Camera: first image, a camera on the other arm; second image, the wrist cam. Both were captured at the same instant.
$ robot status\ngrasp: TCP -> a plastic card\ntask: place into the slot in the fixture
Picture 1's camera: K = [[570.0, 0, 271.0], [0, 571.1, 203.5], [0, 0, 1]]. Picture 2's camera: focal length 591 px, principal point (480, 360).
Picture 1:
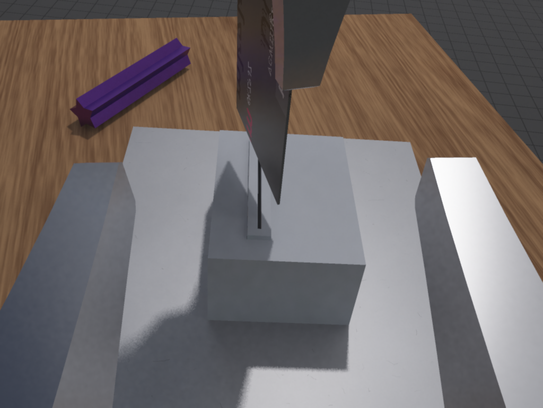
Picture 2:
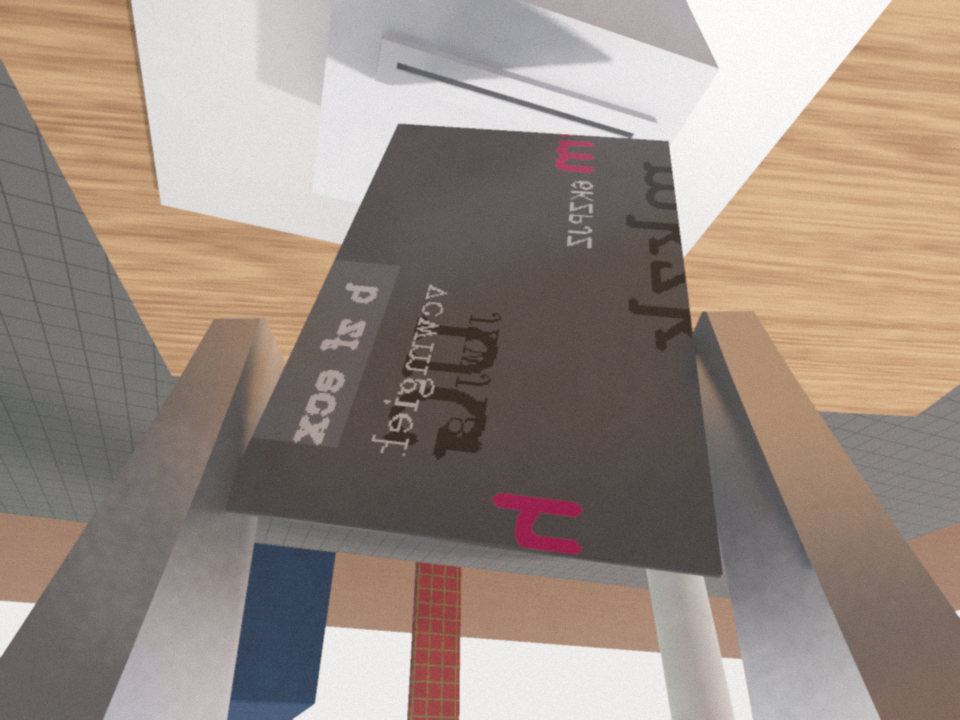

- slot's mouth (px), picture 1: (259, 181)
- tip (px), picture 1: (256, 153)
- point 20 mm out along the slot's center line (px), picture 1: (262, 142)
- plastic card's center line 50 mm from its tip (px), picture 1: (261, 48)
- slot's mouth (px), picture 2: (520, 103)
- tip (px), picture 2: (530, 133)
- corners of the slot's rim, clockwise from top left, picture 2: (402, 64), (630, 132), (627, 137), (401, 70)
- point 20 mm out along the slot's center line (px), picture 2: (525, 158)
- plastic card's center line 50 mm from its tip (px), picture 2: (500, 307)
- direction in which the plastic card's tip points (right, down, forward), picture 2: [0.14, -0.75, 0.64]
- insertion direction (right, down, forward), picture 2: [-0.01, -0.81, 0.59]
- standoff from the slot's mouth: 14 mm
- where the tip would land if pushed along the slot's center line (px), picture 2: (526, 95)
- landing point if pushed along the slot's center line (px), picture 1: (254, 180)

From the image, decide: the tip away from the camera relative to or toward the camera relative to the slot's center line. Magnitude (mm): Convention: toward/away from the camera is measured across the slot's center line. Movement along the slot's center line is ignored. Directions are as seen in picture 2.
toward, 2 mm

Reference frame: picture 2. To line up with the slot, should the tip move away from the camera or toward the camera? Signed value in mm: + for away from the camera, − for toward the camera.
+2

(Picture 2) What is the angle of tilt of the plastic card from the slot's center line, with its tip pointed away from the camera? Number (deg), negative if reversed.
+5

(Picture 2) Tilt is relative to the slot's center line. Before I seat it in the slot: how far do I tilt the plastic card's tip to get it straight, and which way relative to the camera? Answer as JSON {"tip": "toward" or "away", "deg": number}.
{"tip": "toward", "deg": 5}

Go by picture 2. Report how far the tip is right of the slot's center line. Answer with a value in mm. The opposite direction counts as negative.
+1

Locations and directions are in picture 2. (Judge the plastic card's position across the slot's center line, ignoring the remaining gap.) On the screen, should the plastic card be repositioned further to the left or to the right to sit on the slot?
It should be repositioned further to the left.

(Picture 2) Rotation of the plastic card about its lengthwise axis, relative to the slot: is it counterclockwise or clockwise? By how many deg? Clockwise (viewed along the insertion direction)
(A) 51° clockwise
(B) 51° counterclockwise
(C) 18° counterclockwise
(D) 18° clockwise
C

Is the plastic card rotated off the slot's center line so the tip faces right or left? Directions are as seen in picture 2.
right

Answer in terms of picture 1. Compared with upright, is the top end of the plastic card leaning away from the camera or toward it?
toward

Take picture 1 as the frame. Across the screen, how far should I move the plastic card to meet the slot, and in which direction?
2 mm to the right

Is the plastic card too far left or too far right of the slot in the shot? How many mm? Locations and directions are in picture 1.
Left, 2 mm
